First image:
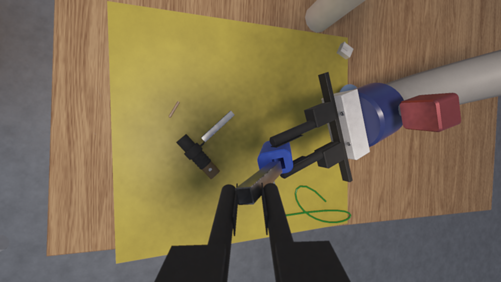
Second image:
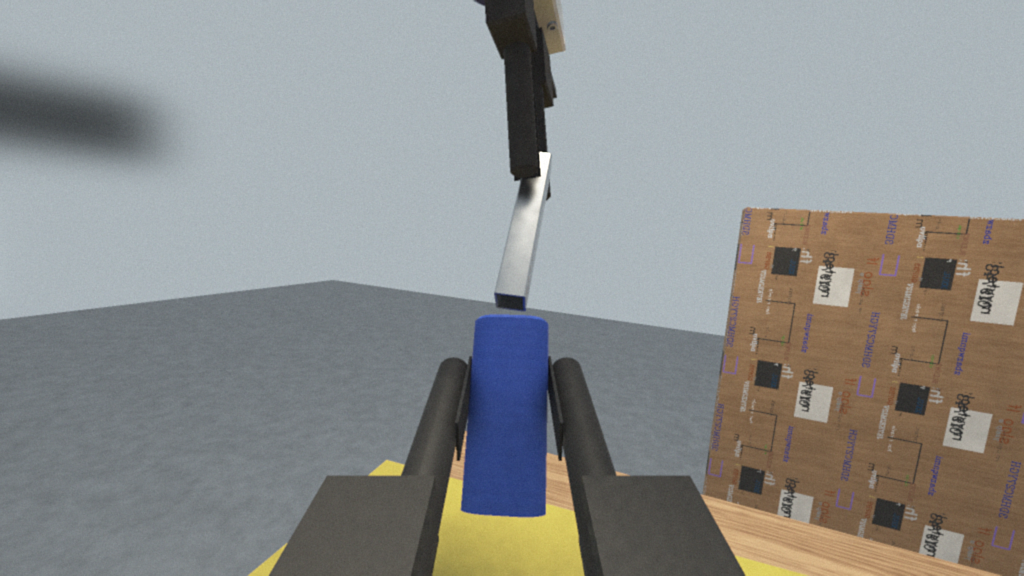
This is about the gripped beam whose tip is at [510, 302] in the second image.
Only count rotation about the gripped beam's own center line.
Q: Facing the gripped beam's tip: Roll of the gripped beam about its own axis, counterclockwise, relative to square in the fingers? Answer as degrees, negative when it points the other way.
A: -11
